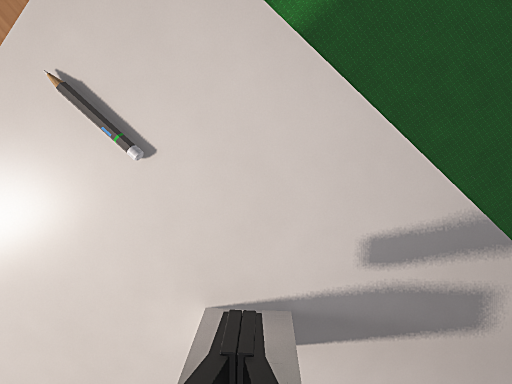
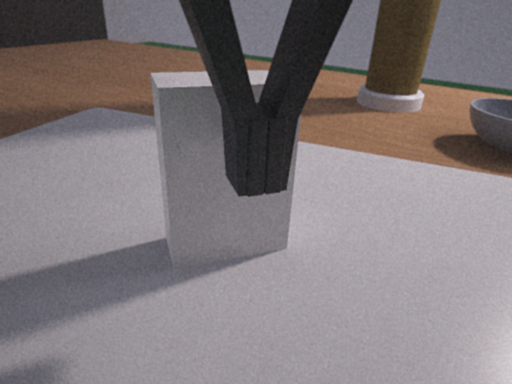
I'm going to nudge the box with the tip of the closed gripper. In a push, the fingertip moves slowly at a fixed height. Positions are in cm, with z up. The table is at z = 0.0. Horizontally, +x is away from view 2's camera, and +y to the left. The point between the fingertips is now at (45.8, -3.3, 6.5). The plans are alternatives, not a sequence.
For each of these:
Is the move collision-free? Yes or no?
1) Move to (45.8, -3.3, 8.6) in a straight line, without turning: Yes
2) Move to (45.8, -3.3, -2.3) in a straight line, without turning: No
